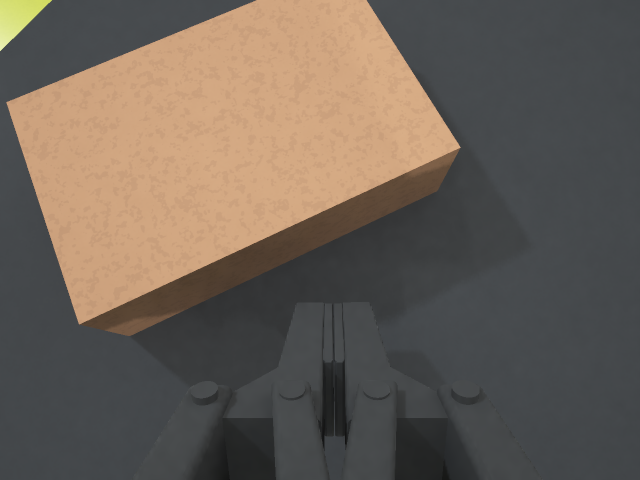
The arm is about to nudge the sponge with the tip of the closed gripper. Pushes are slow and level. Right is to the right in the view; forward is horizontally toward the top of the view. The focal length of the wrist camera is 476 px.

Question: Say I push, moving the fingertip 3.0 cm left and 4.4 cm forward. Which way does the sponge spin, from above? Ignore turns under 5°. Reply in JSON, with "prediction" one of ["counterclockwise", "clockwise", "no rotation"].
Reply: {"prediction": "clockwise"}
